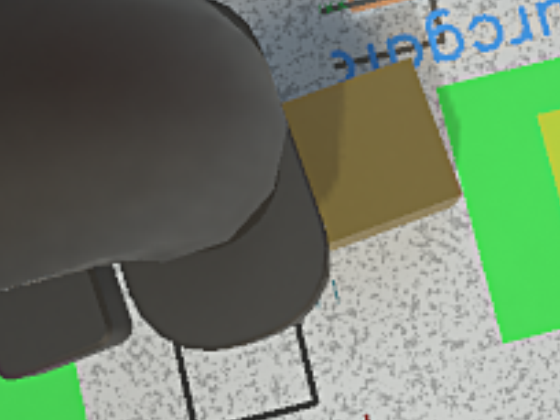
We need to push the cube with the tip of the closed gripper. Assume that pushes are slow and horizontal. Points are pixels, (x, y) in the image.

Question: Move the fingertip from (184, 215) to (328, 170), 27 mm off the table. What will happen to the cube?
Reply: It slides along with almost no turn.
